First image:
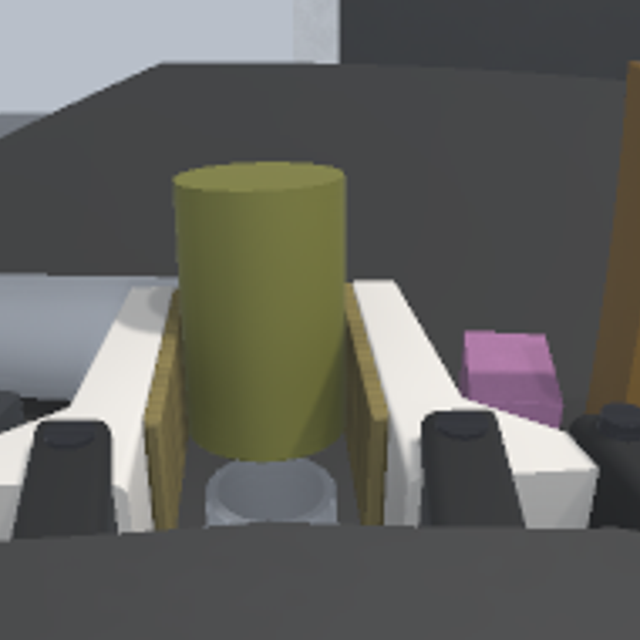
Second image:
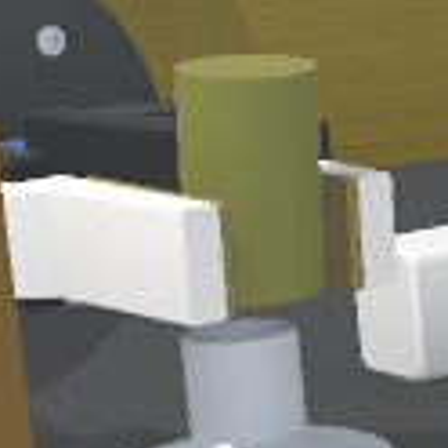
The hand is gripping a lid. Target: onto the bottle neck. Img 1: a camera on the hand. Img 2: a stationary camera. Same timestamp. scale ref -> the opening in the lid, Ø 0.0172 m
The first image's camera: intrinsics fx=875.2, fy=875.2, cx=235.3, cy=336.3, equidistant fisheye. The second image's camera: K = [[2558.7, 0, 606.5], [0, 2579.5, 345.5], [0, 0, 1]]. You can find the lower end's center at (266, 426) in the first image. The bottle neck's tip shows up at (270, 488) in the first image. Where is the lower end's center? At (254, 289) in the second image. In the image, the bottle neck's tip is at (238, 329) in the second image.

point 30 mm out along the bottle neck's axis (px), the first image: (266, 264)
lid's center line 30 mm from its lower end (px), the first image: (259, 191)
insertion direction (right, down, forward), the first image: [0.04, 0.90, 0.44]
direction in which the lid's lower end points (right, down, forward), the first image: [0.04, 0.94, 0.34]
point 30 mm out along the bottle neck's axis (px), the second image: (216, 121)
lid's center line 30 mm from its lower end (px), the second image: (246, 79)
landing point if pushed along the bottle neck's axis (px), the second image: (259, 332)
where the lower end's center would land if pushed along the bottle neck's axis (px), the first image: (267, 467)

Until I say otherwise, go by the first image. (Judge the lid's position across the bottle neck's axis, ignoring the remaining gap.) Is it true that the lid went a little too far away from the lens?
Yes

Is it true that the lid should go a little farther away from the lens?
No

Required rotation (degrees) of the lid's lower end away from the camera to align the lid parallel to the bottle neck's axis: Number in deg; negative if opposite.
6.0

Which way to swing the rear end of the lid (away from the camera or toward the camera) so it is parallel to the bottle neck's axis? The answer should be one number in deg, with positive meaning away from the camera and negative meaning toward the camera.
-6.0

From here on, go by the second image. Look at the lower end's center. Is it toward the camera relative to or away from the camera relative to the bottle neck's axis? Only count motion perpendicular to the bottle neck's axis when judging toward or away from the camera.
toward

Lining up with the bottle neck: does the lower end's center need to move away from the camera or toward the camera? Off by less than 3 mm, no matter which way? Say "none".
away
